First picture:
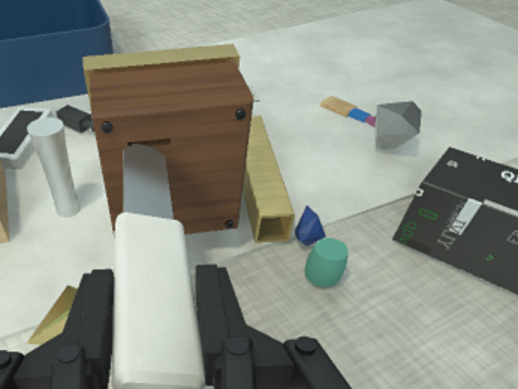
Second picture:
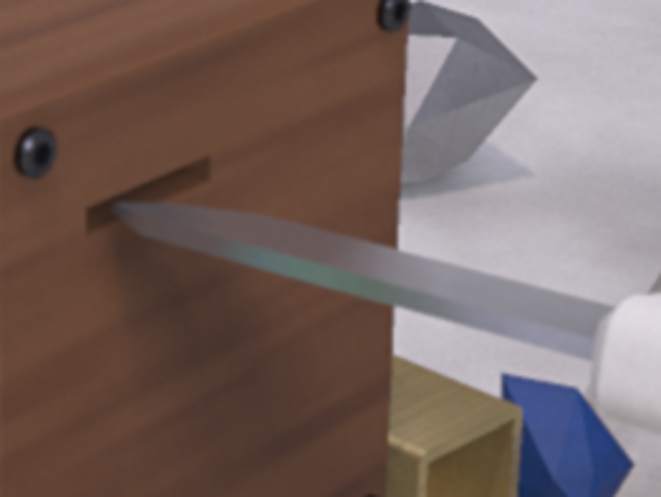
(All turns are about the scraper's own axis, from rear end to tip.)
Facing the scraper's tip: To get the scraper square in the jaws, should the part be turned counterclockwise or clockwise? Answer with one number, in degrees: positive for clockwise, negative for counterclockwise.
16
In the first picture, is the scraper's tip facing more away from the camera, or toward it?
Away
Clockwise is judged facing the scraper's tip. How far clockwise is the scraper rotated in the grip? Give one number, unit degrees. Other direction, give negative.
-16
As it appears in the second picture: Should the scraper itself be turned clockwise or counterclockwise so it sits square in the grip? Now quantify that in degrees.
Counterclockwise, 16°
